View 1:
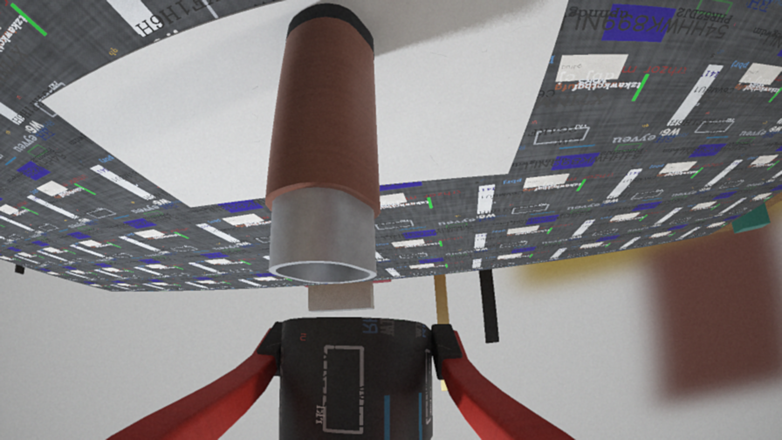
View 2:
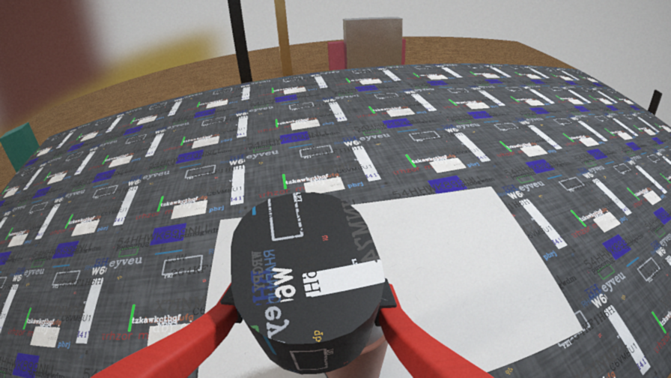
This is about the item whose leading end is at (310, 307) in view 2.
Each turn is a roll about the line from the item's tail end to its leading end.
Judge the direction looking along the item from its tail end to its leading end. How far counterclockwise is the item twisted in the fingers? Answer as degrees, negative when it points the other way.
12
